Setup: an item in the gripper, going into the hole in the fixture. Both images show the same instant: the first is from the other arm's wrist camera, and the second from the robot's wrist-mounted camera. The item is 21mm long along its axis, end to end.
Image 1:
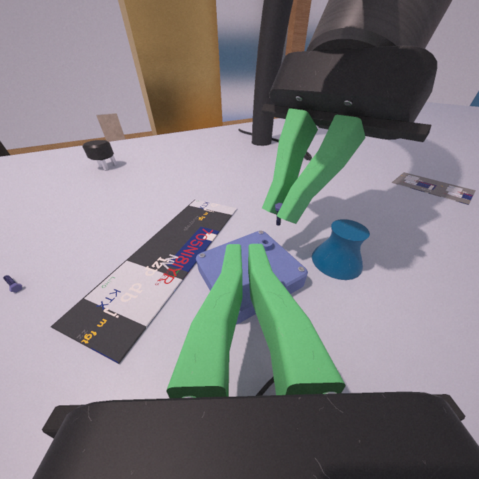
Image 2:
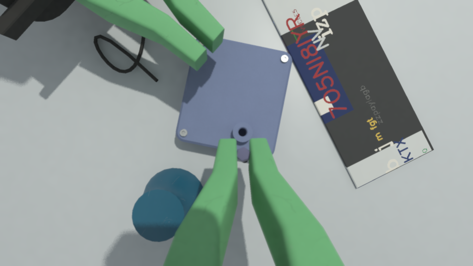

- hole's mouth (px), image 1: [265, 241]
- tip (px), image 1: [278, 224]
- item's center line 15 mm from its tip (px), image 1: [279, 211]
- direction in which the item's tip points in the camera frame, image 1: [0.10, 0.62, 0.78]
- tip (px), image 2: [244, 159]
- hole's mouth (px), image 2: [242, 132]
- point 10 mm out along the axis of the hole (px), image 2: [243, 131]
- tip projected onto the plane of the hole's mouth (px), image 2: [243, 158]
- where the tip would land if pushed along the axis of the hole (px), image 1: [277, 233]
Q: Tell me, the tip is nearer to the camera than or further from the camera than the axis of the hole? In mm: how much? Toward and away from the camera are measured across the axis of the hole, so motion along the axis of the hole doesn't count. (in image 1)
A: 12.8 mm further
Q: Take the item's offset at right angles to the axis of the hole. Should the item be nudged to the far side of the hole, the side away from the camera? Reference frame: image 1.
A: No
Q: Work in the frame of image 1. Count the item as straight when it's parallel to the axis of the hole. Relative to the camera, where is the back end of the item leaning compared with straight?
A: Toward the camera
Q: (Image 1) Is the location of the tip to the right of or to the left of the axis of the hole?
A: right
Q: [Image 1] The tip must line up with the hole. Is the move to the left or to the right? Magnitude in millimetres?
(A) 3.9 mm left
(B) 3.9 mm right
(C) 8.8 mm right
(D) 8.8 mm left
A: D
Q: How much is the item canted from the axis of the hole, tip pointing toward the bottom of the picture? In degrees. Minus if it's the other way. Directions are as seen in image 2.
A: 12
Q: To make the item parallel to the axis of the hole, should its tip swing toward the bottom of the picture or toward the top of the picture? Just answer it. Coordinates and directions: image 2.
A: up
